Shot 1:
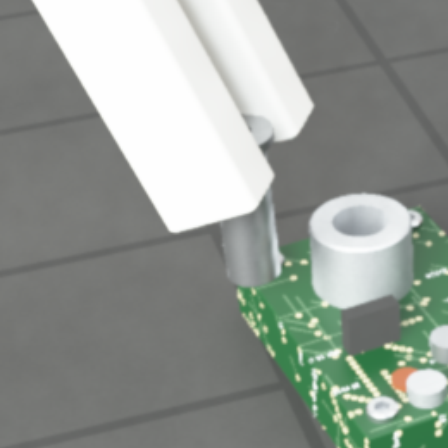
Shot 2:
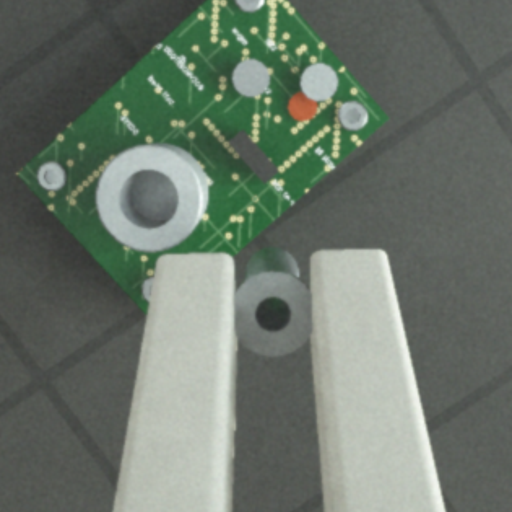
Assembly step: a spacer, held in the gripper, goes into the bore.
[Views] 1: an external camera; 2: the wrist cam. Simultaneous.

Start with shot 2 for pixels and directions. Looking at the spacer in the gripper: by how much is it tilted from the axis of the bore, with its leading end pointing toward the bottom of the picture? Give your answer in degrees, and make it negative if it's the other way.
-2
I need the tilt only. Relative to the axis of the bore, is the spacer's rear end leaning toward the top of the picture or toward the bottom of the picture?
Down
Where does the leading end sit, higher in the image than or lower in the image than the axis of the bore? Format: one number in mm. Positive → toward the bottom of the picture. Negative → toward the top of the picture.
14.1
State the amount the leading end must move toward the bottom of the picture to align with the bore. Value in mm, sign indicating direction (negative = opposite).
-14.1
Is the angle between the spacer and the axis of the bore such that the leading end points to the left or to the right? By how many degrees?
Left, 1°
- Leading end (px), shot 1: (253, 271)
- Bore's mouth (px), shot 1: (360, 221)
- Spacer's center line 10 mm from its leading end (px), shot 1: (248, 228)
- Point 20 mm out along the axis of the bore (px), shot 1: (356, 136)
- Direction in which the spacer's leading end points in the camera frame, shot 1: [0.02, 0.84, 0.54]
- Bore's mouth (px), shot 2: (148, 199)
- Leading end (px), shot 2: (272, 273)
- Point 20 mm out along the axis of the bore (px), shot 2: (131, 210)
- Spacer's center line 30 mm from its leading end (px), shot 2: (273, 311)
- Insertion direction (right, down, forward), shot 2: [0.00, -0.12, 0.99]
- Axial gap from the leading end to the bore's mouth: 1.6 mm
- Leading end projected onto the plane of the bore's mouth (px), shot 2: (272, 271)
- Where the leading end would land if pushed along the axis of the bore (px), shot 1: (254, 278)
